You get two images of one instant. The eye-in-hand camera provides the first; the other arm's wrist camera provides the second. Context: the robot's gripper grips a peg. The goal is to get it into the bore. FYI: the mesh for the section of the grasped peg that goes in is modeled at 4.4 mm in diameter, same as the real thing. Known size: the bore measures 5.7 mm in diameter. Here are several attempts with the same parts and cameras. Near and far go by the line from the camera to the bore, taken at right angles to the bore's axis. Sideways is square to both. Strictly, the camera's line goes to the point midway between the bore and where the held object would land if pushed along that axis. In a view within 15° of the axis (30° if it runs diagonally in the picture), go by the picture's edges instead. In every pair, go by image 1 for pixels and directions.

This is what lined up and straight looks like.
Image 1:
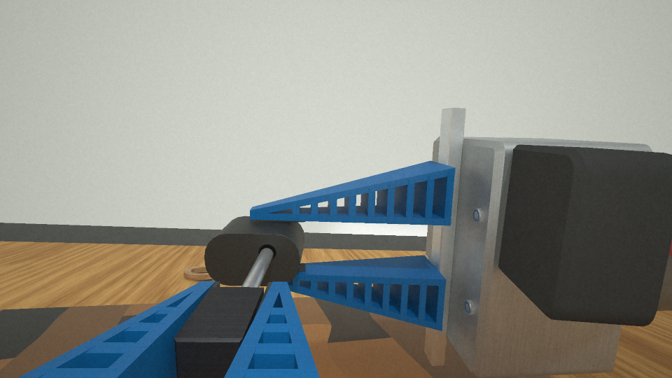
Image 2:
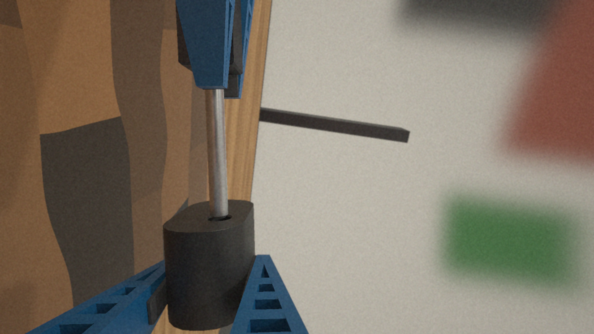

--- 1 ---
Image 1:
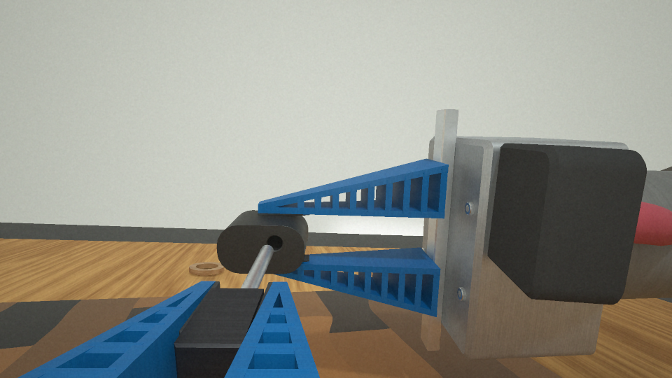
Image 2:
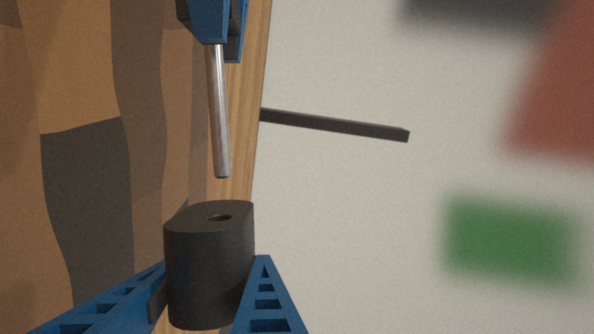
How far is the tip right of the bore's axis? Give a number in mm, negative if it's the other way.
-1.2
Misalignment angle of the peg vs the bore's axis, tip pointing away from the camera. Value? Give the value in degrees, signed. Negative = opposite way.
-2
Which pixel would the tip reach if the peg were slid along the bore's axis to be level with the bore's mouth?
[272, 240]

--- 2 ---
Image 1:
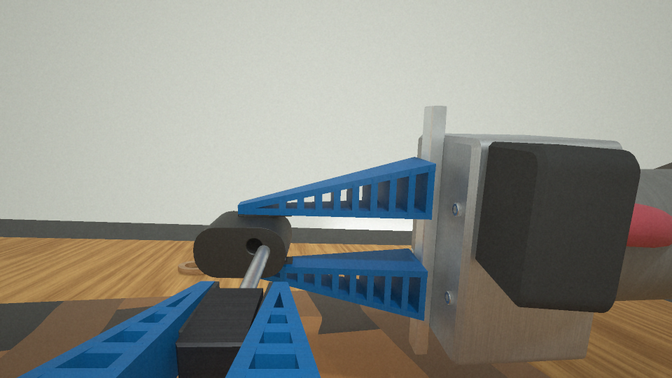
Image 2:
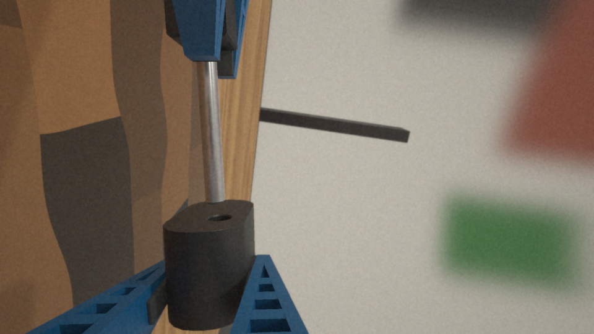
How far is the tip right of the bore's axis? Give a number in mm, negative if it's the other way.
+3.7
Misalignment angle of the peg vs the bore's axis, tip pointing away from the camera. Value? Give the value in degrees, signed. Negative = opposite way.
-1
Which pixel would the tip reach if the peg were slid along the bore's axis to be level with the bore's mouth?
[266, 245]

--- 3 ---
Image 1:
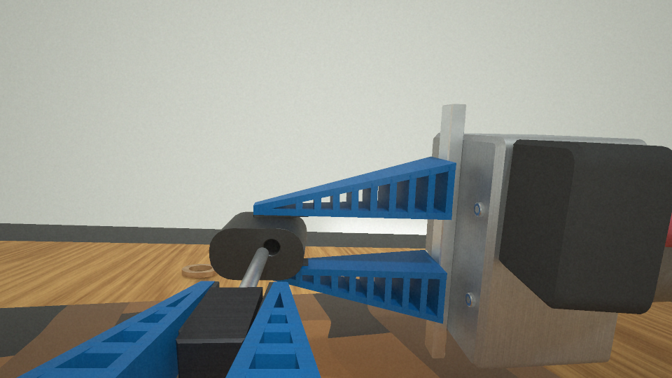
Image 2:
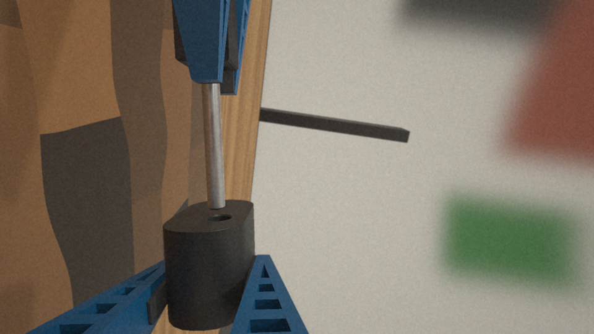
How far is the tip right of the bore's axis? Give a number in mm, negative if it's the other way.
-2.0
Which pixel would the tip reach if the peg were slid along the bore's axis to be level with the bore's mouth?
[263, 251]

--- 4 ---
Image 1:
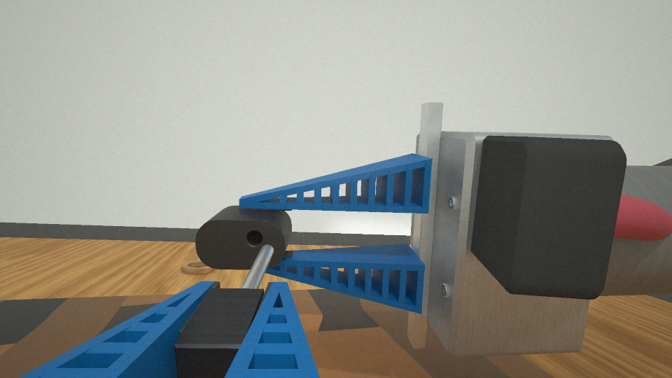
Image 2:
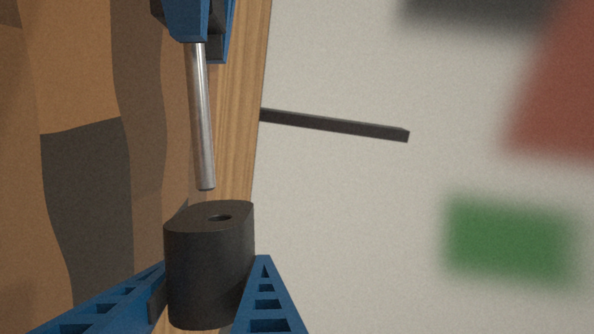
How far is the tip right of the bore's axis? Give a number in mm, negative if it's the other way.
+6.0
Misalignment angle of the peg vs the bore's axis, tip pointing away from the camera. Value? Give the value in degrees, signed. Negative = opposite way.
-2
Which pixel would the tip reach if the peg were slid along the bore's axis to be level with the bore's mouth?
[271, 241]

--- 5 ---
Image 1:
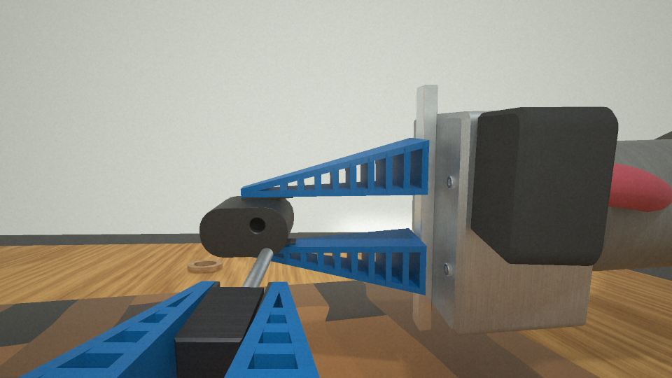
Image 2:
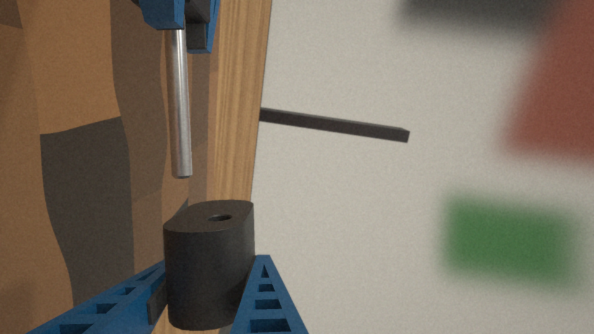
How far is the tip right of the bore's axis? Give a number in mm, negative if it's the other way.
+8.1
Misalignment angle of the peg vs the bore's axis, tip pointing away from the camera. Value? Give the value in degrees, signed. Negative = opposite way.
0
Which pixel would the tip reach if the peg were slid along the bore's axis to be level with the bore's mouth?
[272, 242]
